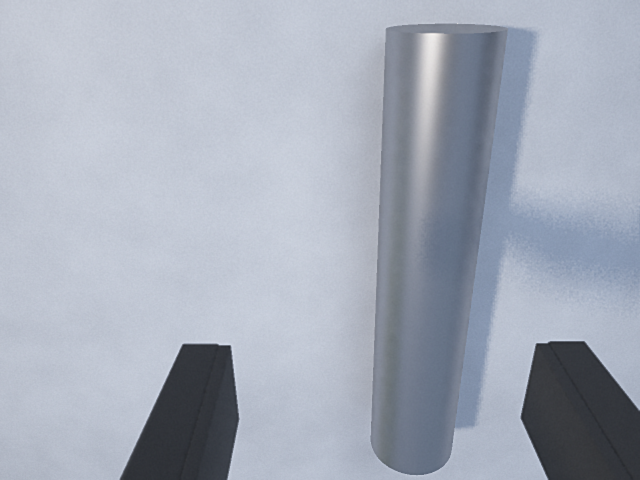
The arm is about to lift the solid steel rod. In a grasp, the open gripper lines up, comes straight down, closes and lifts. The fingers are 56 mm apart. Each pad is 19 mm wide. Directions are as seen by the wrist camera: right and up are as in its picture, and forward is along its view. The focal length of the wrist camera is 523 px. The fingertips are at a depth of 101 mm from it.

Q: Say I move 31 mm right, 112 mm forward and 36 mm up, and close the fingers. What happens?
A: It swings in the fingers, since they grip too far from its center of mass.
